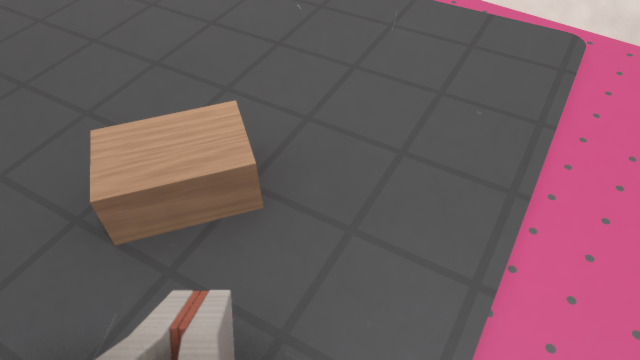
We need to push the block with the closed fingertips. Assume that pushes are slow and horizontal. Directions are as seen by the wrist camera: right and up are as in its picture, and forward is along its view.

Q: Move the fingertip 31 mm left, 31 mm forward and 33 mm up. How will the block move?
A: It slides, and turns clockwise by about 25° (seen from above).

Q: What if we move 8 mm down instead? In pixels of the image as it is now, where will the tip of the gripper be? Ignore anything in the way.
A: (202, 356)
